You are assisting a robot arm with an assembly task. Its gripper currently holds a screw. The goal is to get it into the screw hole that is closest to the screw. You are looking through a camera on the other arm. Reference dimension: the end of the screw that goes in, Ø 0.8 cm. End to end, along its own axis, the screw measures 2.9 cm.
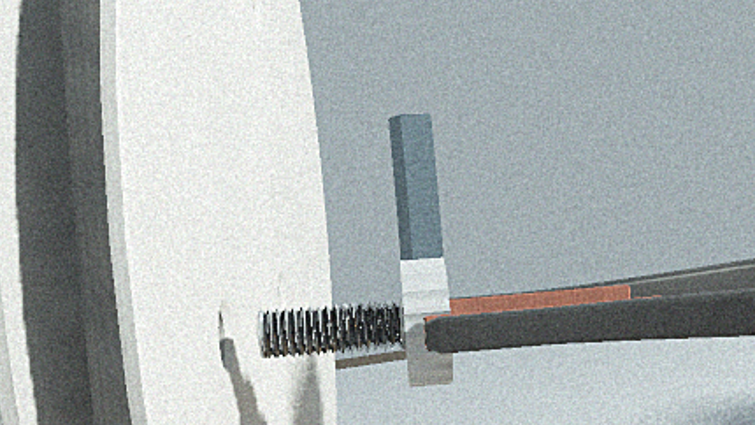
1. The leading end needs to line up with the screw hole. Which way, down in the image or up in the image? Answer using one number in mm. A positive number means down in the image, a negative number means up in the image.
0.0

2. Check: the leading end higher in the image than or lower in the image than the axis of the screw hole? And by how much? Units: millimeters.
0.0 mm

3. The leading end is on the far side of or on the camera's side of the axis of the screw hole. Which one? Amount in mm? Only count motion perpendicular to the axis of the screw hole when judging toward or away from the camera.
0.0 mm
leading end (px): (261,334)
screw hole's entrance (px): (226,336)
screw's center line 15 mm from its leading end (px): (357,327)
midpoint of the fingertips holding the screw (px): (422,324)
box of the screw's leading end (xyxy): [256, 309, 265, 358]
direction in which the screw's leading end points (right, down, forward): [-0.98, 0.08, 0.19]
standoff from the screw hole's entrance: 5.5 mm
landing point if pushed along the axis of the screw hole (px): (226,336)
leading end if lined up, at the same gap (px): (261,334)
